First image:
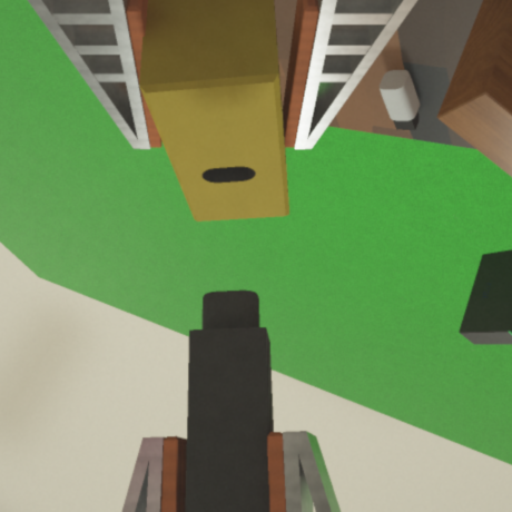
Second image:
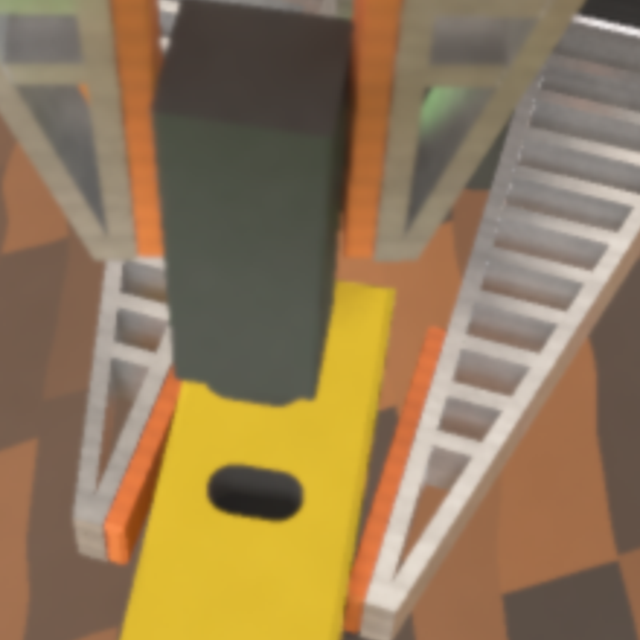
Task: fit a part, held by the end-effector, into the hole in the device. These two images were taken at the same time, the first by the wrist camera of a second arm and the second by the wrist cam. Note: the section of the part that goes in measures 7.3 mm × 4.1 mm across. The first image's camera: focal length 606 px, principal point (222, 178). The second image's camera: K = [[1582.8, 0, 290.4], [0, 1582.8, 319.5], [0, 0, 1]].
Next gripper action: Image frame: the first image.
It's lined up and straight, so guide it straight in.

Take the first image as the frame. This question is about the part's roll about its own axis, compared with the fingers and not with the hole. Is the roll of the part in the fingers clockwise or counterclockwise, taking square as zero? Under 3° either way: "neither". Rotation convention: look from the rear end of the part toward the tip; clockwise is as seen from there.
clockwise
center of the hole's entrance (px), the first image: (228, 174)
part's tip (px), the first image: (230, 295)
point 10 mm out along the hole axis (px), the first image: (229, 240)
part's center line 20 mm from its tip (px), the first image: (232, 467)
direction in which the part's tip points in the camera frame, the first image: [-0.01, -0.88, 0.47]
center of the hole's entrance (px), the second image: (255, 492)
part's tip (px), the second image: (255, 379)
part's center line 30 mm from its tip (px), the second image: (254, 87)
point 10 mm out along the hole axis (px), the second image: (255, 430)
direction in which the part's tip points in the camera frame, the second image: [-0.02, 0.54, 0.84]
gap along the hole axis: 18 mm
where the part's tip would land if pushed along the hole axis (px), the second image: (255, 494)
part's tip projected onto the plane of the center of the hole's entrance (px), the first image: (228, 175)

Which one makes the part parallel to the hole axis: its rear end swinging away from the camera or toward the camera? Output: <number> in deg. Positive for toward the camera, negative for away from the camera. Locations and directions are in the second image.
0
